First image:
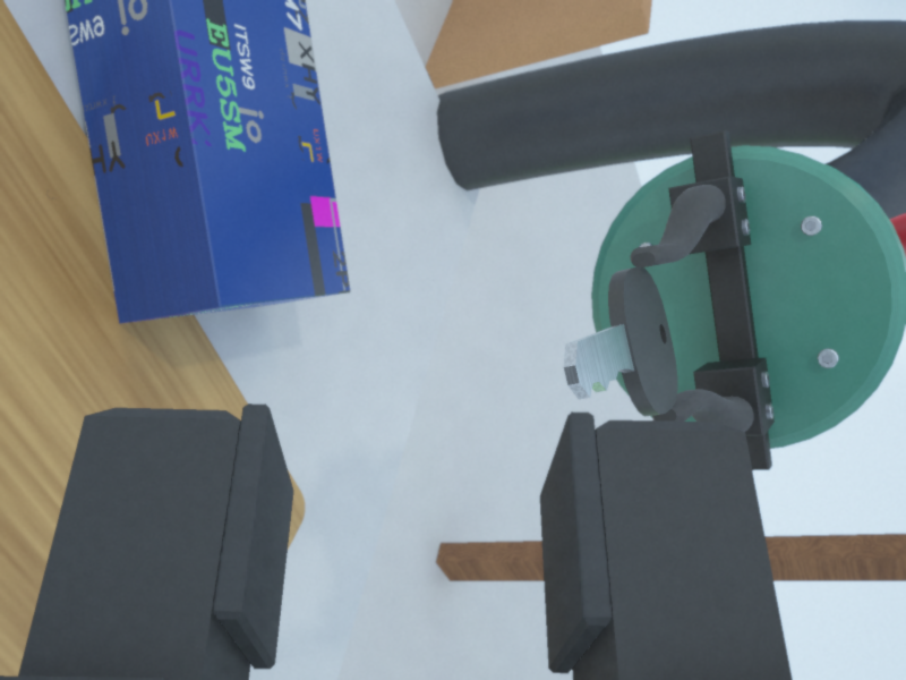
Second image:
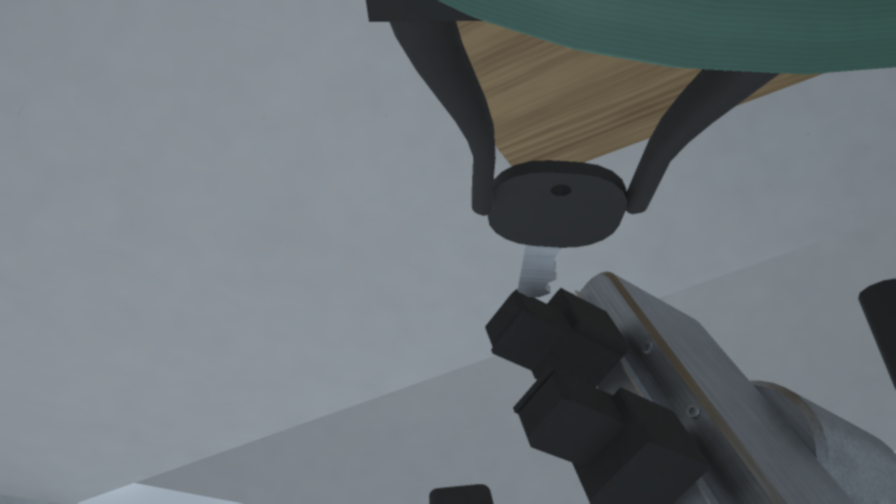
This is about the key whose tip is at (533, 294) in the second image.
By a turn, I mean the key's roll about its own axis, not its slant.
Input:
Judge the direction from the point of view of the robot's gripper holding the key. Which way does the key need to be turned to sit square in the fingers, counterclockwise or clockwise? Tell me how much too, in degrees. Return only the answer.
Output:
Counterclockwise, 5.1°
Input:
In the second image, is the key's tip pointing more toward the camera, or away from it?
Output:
Away
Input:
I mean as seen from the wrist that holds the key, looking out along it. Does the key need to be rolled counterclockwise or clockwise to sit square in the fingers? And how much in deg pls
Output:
Counterclockwise, 5.1°
